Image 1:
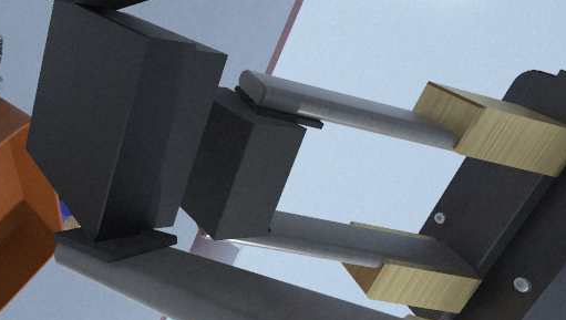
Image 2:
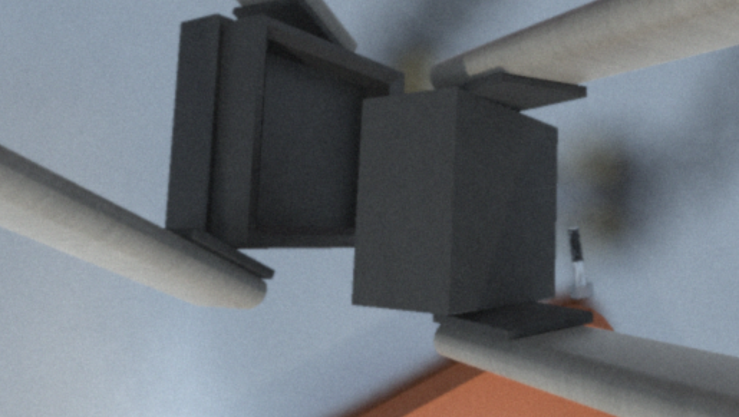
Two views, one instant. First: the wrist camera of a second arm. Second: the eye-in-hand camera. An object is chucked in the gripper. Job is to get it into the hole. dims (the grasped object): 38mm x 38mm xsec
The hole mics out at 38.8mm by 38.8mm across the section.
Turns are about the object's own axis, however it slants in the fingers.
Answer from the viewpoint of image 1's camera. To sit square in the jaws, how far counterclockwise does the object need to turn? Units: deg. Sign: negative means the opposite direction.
-5
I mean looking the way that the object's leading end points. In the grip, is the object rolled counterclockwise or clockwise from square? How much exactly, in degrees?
5° clockwise
